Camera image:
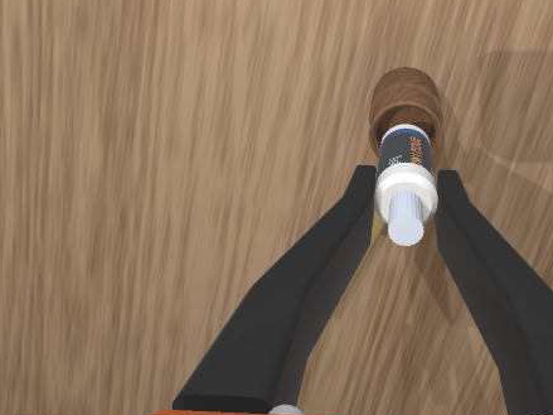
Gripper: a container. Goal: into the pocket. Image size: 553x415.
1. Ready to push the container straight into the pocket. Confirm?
Yes. It's lined up and straight, so push it straight in.
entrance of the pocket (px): (406, 136)
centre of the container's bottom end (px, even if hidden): (405, 144)
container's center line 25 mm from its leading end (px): (405, 177)
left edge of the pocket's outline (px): (375, 136)
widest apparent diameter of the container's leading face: 40 px
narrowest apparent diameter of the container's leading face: 36 px
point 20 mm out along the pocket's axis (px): (406, 159)
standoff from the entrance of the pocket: 4.6 mm
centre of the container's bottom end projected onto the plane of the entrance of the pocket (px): (405, 140)
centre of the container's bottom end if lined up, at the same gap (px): (406, 141)
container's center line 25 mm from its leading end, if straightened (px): (405, 177)
